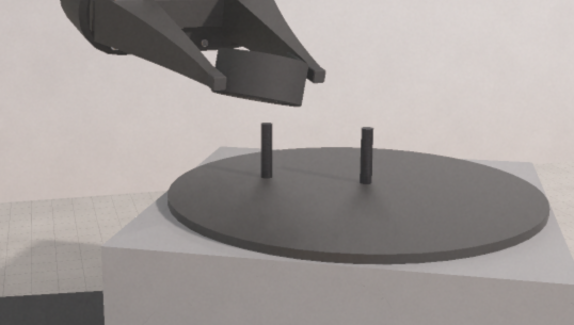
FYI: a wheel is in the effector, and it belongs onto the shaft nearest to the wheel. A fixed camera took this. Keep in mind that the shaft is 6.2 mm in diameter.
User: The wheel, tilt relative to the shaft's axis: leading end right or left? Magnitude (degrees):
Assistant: Left, 10°

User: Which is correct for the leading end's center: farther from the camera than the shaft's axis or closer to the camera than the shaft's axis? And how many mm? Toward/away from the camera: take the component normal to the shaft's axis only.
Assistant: Hard to tell from this view: somewhere between 7.0 mm closer and 5.0 mm farther. A closer look or another angle would help.

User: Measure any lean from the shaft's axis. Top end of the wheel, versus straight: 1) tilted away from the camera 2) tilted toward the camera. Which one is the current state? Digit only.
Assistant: 1

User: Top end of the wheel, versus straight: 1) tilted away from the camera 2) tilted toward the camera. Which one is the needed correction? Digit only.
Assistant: 2

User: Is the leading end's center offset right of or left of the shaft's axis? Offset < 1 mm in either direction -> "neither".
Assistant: Left

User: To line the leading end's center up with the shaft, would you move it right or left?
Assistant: Right
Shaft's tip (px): (266, 123)
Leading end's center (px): (255, 99)
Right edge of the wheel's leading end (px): (301, 107)
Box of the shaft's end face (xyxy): [260, 122, 272, 124]
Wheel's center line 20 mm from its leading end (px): (262, 61)
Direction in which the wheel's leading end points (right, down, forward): [-0.17, 0.99, 0.03]

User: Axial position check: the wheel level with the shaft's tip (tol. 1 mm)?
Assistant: No
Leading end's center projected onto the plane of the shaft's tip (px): (255, 123)
